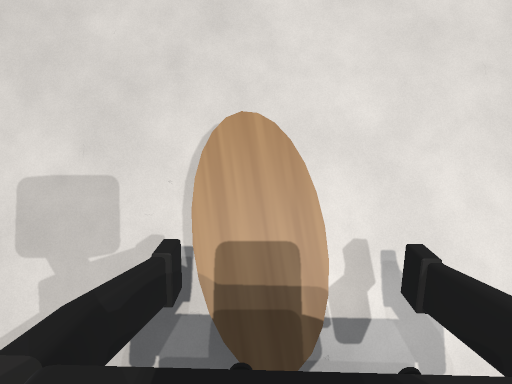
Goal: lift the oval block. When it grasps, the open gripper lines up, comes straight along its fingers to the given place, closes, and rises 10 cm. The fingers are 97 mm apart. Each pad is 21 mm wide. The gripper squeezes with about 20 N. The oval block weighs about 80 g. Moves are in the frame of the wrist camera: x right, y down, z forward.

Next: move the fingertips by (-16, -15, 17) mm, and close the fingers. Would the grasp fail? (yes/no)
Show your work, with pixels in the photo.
Open fingertips: (156, 226) and (355, 230)
Their height above the table: 19 mm
Way in: clear.
The fingers overlap it by 6 mm from their tips.
Width at the pads: 65 mm
Once gripped, the pads press on it about 10° from head-on.
Weight: about 80 g
Center of mass: (259, 236)
The pads can hold that.
Answer: no

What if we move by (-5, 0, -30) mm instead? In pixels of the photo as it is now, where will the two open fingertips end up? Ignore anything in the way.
(150, 280) and (423, 286)

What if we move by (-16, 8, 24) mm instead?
(160, 270) and (351, 274)
